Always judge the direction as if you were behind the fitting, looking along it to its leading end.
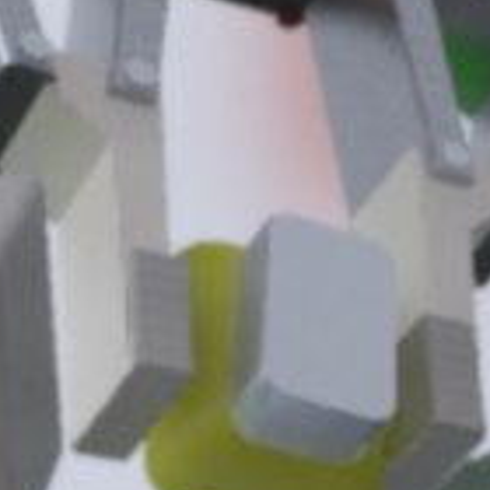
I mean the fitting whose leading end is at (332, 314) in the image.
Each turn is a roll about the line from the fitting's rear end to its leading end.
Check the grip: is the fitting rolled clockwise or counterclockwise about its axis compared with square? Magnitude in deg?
Counterclockwise, 6 degrees
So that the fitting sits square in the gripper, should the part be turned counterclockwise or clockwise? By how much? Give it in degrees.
Clockwise, 6 degrees
